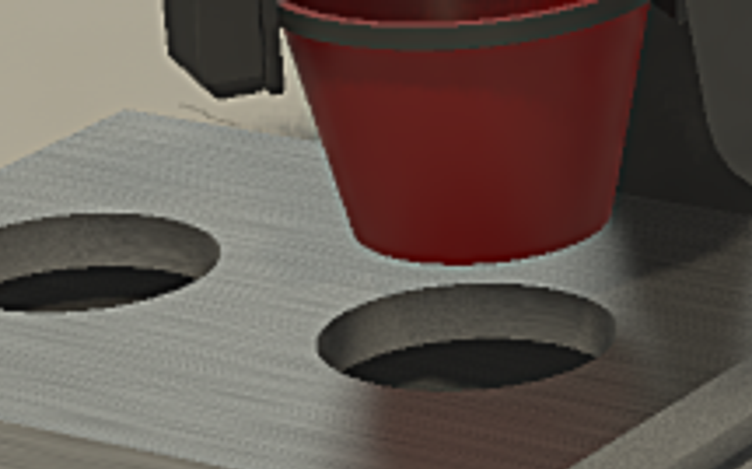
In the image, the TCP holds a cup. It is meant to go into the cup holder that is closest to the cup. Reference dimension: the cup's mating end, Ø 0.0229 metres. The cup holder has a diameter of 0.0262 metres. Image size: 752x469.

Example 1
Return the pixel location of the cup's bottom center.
[481, 219]

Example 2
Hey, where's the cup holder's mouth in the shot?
[467, 335]

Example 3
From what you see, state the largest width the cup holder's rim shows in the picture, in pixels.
303

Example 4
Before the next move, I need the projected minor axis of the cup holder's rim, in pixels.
107

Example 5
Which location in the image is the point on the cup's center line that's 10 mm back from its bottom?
[473, 110]

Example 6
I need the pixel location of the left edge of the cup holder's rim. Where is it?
[315, 344]

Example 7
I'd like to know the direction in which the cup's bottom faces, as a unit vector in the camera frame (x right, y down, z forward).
[0.06, 0.88, 0.48]

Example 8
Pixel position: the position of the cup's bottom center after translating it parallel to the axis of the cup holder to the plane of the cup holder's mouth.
[485, 282]

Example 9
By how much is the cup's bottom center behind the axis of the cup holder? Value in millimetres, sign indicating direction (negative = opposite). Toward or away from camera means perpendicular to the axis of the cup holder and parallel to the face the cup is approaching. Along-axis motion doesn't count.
+13.1

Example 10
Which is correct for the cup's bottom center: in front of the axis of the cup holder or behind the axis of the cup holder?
Behind

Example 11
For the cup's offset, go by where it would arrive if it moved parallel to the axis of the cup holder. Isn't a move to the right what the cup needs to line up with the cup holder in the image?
No

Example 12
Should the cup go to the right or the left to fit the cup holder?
It should go to the left.

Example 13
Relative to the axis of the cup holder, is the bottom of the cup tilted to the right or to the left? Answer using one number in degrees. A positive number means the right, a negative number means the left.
+1
